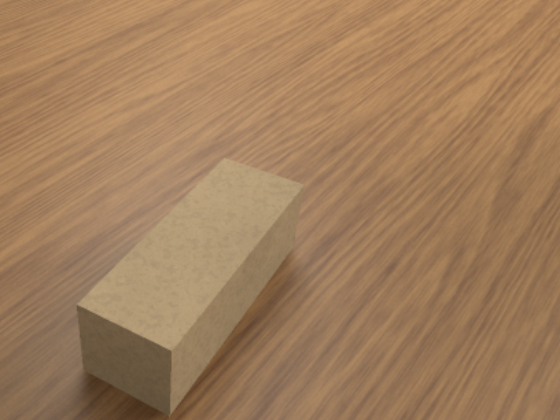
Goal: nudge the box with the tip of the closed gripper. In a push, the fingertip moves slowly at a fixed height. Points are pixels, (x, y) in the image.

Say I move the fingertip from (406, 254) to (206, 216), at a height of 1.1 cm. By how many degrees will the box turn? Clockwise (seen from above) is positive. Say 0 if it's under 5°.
-37

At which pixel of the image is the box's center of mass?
(200, 271)
